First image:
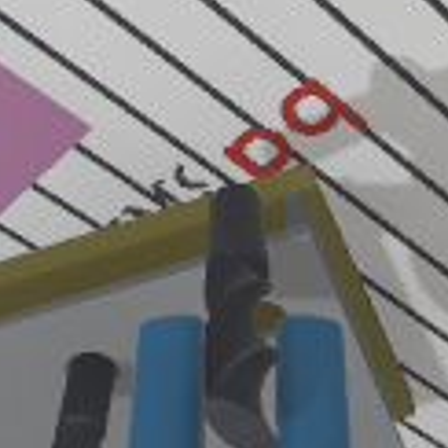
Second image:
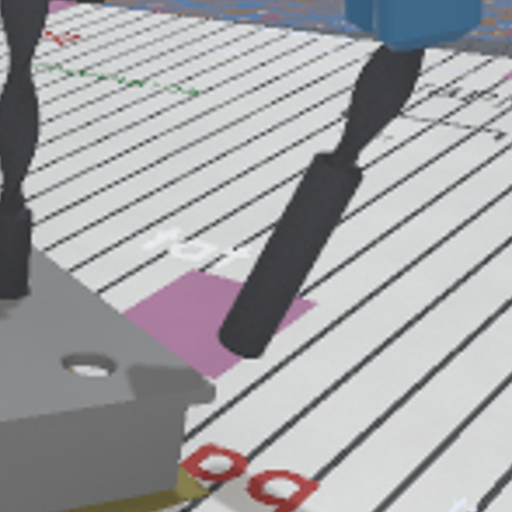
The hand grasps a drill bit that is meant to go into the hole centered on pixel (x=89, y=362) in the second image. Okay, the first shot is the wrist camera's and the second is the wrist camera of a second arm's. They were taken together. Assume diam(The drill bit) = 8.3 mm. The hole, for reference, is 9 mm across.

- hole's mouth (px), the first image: (261, 322)
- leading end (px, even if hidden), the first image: (235, 206)
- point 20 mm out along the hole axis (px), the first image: (262, 406)
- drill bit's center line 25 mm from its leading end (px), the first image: (236, 254)
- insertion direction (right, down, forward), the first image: [0.00, -0.55, 0.84]
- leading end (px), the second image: (237, 348)
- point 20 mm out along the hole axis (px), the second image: (101, 245)
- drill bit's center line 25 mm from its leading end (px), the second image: (312, 214)
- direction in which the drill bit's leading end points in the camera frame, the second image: [-0.38, 0.82, 0.43]
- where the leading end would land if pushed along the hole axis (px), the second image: (236, 355)
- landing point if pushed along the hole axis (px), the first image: (235, 202)

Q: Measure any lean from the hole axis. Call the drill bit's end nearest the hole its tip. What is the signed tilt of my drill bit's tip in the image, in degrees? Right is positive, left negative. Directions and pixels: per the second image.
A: -19.1°

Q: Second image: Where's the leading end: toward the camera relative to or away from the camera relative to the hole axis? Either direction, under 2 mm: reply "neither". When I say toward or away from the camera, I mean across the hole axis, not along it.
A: away

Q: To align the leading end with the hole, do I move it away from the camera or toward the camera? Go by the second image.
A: toward

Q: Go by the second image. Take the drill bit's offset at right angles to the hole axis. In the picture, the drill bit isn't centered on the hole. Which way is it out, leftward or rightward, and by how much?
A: Rightward, 23.4 mm

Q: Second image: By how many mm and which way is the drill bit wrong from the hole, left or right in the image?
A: 23.4 mm right

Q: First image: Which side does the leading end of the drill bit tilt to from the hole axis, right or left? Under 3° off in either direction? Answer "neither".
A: neither

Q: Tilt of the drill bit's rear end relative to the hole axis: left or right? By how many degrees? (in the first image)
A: right, 1.4°

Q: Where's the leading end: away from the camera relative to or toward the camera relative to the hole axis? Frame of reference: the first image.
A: toward
